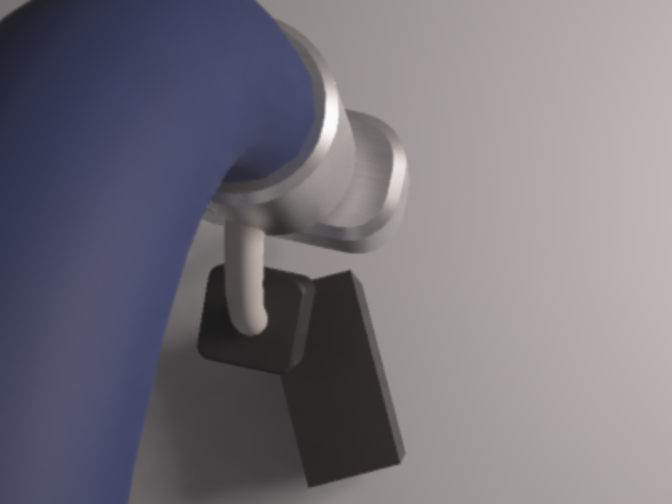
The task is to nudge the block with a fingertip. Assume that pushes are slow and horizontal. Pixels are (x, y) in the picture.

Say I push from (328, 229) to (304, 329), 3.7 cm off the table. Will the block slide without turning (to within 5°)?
No.
